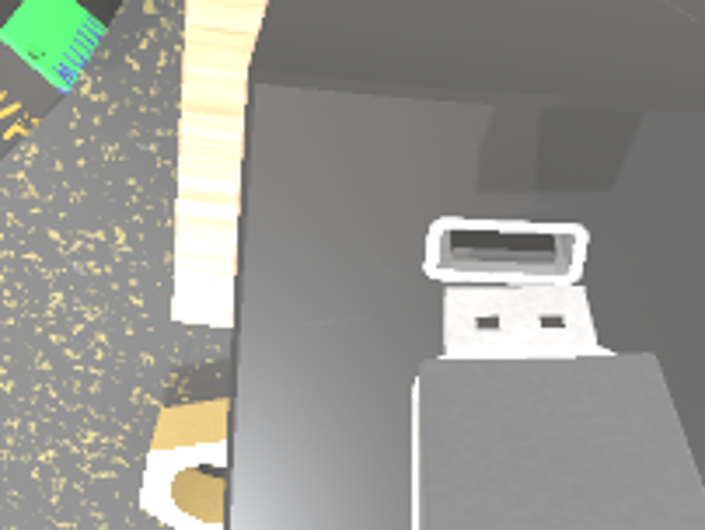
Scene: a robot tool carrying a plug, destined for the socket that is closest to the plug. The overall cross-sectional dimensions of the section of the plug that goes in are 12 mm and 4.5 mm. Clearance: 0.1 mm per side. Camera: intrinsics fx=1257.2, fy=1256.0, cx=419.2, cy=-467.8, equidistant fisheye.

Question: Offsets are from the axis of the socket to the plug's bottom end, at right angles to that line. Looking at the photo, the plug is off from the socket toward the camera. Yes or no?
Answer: No

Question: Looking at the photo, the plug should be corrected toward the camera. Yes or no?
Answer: Yes

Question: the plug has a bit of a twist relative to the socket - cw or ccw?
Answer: ccw
